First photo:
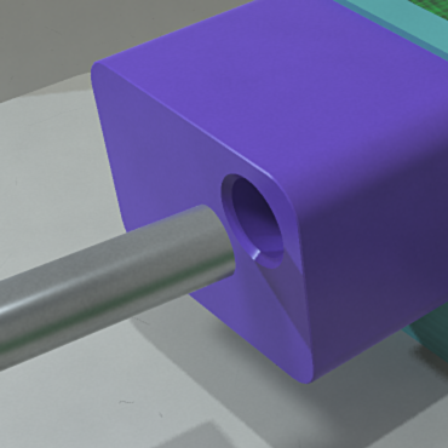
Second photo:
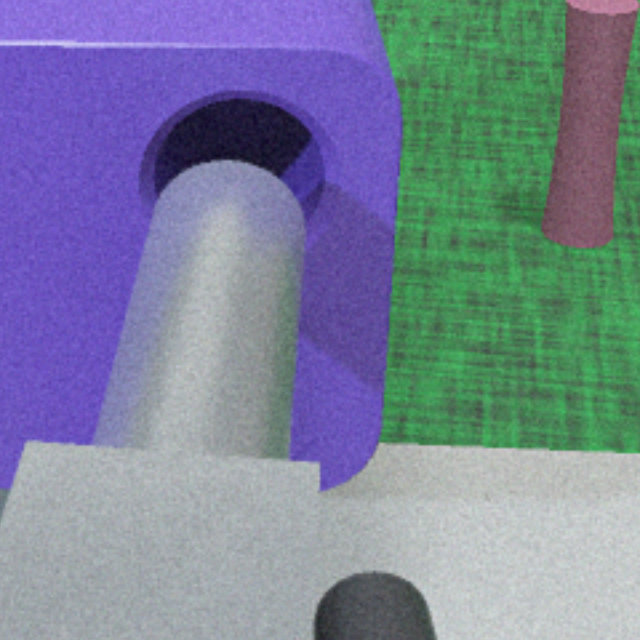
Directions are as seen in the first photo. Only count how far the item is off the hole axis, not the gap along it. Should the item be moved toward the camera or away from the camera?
toward the camera
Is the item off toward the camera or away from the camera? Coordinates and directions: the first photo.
away from the camera
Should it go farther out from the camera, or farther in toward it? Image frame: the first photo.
Farther in toward the camera, 2.1 mm.
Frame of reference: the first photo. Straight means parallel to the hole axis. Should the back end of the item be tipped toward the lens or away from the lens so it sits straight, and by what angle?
Toward the lens, 4°
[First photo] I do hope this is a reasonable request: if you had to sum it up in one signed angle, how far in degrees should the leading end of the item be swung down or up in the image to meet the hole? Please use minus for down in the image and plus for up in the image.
+4°
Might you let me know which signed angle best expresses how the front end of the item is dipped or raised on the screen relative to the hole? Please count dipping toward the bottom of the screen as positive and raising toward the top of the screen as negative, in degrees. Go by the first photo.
+4°
